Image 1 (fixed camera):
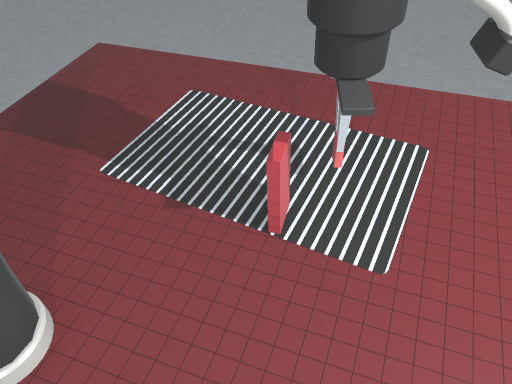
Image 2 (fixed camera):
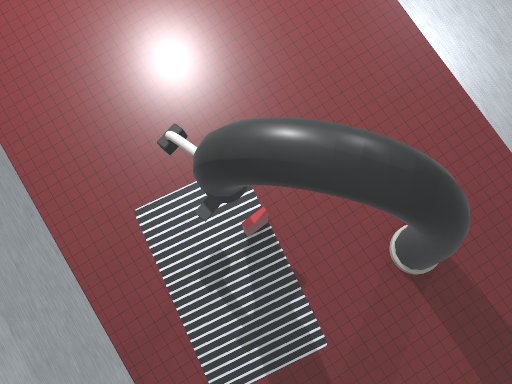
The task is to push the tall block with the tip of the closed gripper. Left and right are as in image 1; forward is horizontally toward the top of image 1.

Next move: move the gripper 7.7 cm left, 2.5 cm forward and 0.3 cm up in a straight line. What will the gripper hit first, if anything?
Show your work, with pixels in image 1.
Path of the gripper's tip: (336, 161) to (256, 145)
Height above the table: 8.2 cm to 8.5 cm
After 4.3 cm, a finger hits the tall block at (290, 133).
Answer: The tall block
